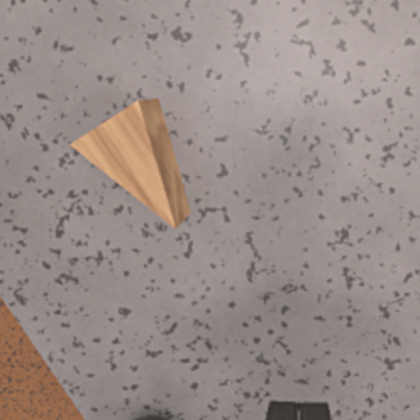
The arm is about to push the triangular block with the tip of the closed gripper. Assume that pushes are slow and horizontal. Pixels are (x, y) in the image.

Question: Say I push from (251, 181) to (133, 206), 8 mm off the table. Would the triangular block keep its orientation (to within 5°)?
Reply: No.
